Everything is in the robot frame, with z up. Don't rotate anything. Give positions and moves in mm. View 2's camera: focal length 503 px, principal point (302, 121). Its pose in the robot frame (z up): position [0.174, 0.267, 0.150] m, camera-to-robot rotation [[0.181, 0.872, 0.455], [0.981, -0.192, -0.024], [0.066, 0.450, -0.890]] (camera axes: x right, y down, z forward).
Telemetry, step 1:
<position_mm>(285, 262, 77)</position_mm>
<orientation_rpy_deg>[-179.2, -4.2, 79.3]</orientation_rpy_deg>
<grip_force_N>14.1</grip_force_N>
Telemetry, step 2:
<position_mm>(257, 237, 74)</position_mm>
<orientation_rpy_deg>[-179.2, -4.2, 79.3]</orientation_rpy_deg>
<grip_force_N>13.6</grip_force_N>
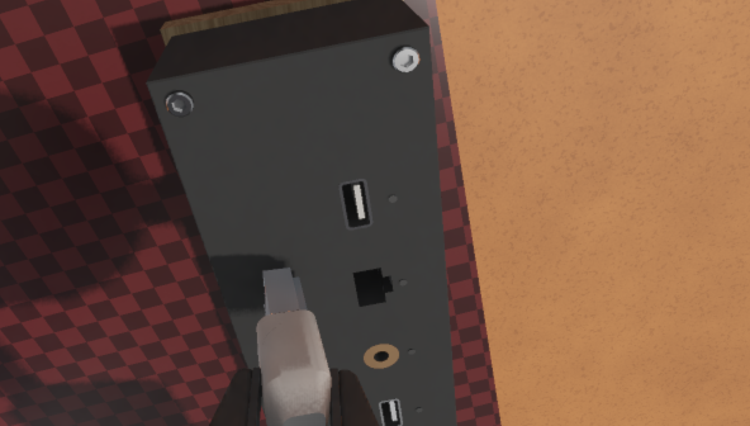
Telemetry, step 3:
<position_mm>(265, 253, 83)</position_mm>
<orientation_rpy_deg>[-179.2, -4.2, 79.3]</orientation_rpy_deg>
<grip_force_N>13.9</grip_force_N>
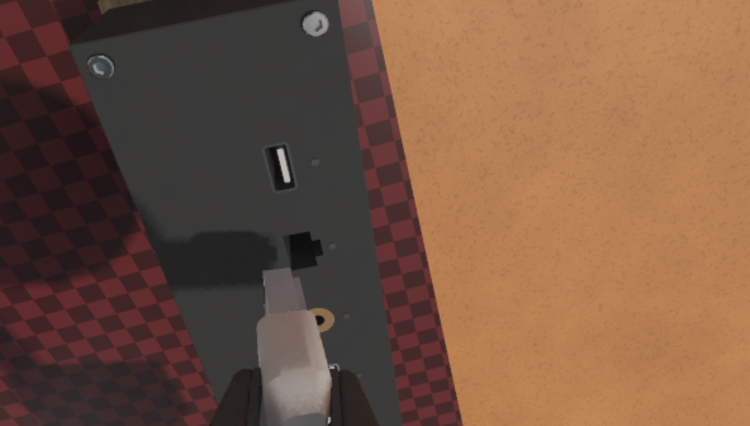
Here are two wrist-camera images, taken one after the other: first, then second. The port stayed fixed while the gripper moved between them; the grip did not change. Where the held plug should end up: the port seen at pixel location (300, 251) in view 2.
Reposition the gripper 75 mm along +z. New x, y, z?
(265, 253, 158)
